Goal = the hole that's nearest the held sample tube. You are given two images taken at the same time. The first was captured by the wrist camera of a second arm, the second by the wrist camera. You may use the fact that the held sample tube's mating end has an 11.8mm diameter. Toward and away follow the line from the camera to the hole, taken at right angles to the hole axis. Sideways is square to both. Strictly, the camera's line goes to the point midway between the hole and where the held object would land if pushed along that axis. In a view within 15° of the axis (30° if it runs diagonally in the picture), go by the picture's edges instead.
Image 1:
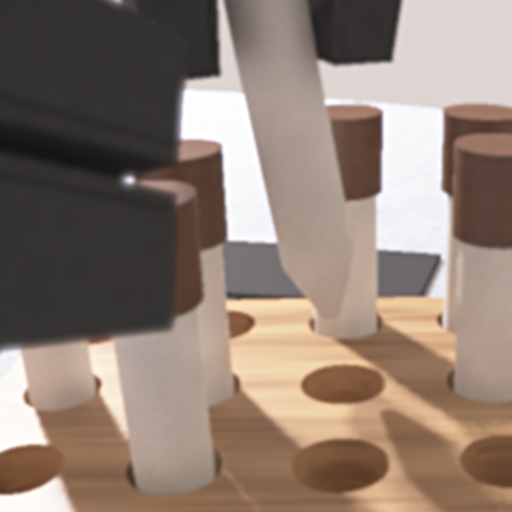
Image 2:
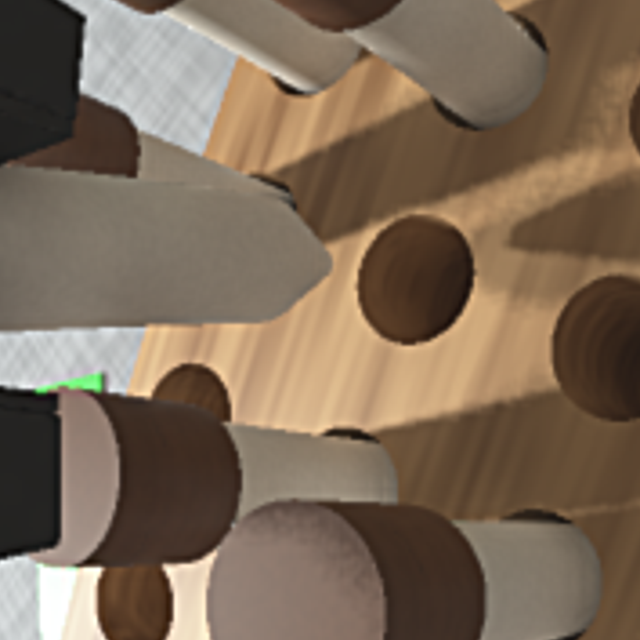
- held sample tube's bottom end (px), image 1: (331, 316)
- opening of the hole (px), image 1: (343, 383)
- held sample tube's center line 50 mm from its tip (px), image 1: (268, 18)
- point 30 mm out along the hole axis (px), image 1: (339, 210)
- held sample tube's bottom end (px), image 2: (321, 263)
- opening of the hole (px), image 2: (413, 278)
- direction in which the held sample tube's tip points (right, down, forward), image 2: [0.51, -0.18, 0.84]
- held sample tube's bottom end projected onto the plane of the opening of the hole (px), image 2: (374, 284)
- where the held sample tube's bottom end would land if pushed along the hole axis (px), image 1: (333, 370)

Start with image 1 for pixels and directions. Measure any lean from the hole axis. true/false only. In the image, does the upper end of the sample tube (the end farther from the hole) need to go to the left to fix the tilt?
false

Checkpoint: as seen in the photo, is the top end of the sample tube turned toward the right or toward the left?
left

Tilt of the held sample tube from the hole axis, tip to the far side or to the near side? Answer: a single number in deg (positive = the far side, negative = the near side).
3.6

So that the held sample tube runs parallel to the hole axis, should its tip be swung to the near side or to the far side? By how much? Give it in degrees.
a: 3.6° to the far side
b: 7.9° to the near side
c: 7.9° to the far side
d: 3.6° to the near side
d

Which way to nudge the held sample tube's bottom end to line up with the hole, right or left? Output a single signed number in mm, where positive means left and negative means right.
-2

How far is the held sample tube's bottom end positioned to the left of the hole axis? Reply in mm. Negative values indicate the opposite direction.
2

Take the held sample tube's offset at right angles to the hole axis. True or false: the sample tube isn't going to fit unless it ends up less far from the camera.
True

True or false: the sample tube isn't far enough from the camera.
False

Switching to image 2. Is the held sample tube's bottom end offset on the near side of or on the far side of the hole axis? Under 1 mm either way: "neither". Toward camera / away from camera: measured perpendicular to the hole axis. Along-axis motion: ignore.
far side

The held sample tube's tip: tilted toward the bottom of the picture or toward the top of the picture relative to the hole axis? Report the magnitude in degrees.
up, 9.1°

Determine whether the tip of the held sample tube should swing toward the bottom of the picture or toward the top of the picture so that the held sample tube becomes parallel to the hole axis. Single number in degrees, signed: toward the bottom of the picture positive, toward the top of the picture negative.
9.1
